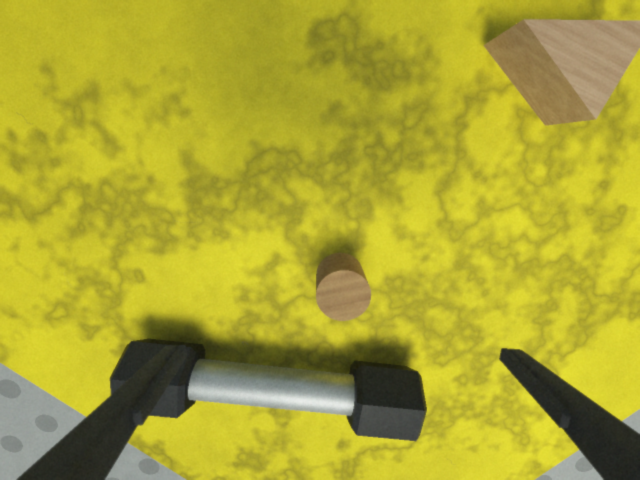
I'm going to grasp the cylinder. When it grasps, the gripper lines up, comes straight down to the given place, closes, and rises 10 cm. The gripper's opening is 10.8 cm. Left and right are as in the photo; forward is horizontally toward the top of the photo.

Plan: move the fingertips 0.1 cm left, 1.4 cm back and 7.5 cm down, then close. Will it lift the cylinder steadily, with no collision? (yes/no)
yes

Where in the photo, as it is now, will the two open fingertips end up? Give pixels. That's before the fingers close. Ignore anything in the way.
[239, 292] and [422, 294]

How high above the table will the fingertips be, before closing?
1.8 cm

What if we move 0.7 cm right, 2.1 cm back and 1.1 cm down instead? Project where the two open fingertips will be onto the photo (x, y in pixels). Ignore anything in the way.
[220, 379] and [491, 381]

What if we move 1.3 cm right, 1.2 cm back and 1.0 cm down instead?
[235, 360] and [513, 363]

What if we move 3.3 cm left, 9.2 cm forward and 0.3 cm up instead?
[7, 42] and [433, 51]

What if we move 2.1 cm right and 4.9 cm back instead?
[255, 458] and [533, 460]
